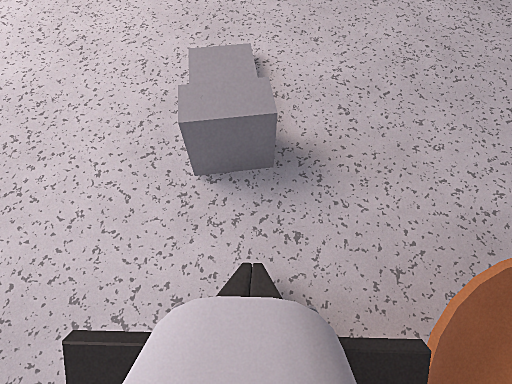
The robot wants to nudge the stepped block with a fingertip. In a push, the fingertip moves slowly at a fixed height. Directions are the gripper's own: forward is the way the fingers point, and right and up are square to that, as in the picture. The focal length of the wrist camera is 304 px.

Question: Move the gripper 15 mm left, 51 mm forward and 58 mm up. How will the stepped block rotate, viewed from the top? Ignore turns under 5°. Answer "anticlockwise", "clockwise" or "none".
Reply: none
